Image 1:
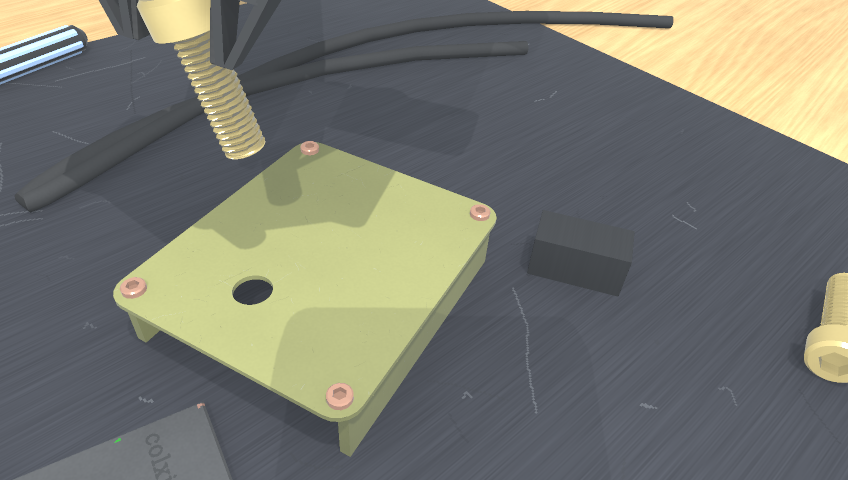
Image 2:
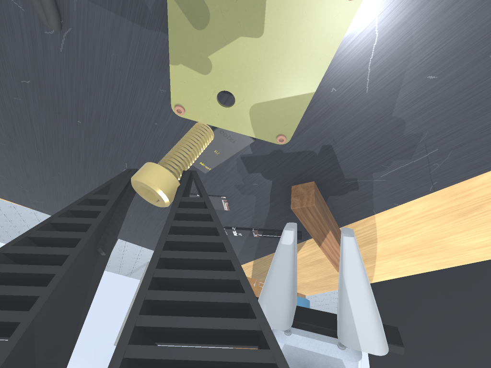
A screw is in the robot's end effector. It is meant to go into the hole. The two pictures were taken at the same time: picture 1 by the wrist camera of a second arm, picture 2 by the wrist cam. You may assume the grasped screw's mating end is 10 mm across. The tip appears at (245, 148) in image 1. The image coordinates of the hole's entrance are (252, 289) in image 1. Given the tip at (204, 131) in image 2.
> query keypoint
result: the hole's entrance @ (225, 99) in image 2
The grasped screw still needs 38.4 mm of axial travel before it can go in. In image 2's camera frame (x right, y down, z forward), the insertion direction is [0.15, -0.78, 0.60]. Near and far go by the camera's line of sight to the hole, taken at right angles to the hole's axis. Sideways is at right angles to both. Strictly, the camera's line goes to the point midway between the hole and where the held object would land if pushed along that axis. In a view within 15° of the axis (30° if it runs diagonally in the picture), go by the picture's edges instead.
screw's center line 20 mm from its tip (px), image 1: (208, 67)
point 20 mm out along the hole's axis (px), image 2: (217, 121)
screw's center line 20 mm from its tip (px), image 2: (177, 162)
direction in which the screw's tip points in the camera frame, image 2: [0.43, -0.71, 0.56]
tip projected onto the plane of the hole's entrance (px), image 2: (223, 84)
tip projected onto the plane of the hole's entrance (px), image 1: (265, 266)
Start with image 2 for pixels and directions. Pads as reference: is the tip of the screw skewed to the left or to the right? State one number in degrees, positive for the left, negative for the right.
-24
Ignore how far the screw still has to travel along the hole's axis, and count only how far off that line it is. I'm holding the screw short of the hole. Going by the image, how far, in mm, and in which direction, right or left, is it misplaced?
4 mm, left
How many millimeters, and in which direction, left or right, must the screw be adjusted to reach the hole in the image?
4 mm, right
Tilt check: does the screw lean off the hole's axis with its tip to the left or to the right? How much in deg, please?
15° right
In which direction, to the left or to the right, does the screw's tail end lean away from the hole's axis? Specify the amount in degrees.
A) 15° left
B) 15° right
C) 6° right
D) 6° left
A
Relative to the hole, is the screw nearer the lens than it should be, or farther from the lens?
Nearer
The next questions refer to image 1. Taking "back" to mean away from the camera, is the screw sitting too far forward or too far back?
too far back
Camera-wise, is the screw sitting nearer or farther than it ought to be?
farther
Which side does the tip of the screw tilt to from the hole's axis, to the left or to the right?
right
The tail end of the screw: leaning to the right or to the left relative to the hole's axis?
left
